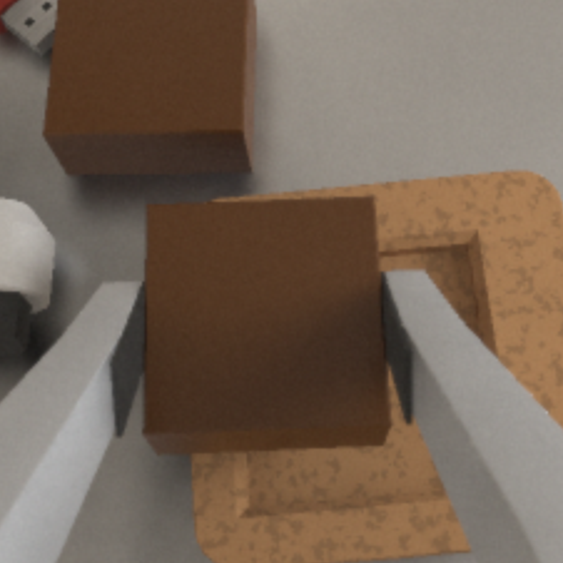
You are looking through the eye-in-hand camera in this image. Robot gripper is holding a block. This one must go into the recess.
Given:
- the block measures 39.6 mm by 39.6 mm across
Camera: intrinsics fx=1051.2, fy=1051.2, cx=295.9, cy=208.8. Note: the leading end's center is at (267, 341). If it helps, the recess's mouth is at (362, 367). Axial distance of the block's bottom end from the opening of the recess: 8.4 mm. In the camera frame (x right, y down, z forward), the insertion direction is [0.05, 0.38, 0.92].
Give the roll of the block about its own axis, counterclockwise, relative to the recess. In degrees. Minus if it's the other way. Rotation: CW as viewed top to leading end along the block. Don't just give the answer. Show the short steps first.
Across its leading end, its midline runs from (161, 346) to (372, 337)
Matched to the recess, that would run from (161, 350) to (372, 333)
So it's rolled about 2° clockwise
Answer: -2

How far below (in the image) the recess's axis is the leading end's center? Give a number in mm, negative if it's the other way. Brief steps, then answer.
Leading end at (267, 341), recess at (362, 367)
Gap along the axis ≈ 8.4 mm
Pushed straight in, it lands at (270, 353)
Its miss has a component of 15.0 px up in the image
Scale that way ≈ 5.17 px/mm
Offset = 15.0 / 5.17 = 2.9 mm
Answer: -2.9

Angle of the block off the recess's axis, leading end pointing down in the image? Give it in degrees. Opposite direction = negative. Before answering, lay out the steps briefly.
Leading end at (267, 341)
20 mm back along its center line: (263, 309)
If it were straight, that would be at (257, 310)
The difference has a component of 0.9 px up in the image
At about 5.81 px/mm, that's 0.9 / 5.81 = 0.2 mm
Its top leans asin(0.2 / 20) = 1° that way, so its leading end points down in the image
Answer: 1
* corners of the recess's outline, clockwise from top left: (231, 262), (468, 239), (506, 482), (247, 506)
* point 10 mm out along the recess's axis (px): (363, 353)
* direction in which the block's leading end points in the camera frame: [0.00, 0.39, 0.92]
